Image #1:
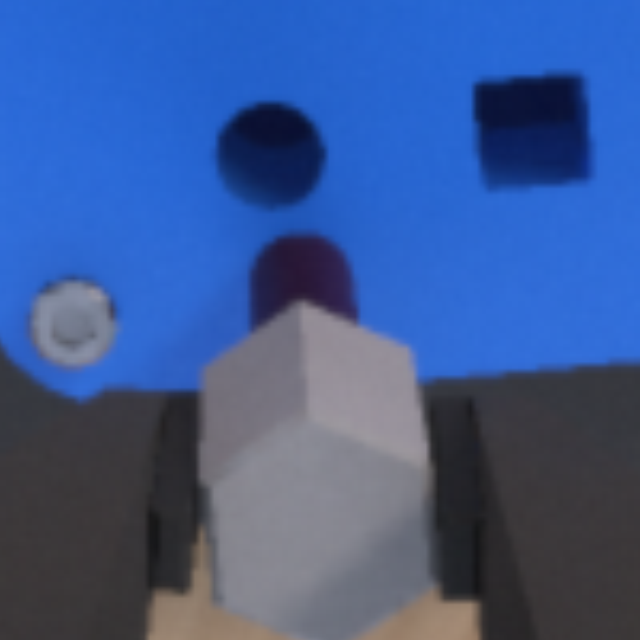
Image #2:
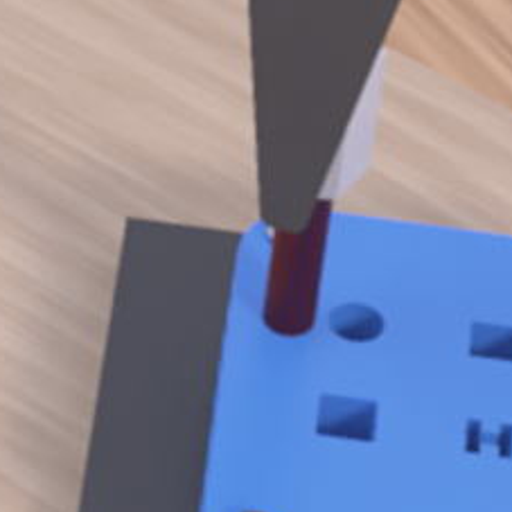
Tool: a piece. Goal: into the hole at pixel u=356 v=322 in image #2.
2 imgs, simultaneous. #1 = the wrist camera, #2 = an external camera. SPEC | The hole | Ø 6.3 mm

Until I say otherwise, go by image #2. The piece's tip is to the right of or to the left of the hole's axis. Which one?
Left
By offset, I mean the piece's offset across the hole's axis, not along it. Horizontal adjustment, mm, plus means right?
7 mm
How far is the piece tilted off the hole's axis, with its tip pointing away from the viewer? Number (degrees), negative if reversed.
+2
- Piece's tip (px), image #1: (301, 282)
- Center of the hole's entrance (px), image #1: (270, 156)
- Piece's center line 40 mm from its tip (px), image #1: (320, 520)
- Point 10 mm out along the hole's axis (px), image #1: (266, 196)
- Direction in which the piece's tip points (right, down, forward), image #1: [-0.01, -0.20, 0.98]
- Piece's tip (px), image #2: (288, 317)
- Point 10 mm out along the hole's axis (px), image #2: (368, 259)
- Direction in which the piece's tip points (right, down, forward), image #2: [0.05, 0.68, 0.73]
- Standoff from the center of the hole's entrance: 0 mm
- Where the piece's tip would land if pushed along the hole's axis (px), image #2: (288, 319)
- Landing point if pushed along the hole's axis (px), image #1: (301, 281)
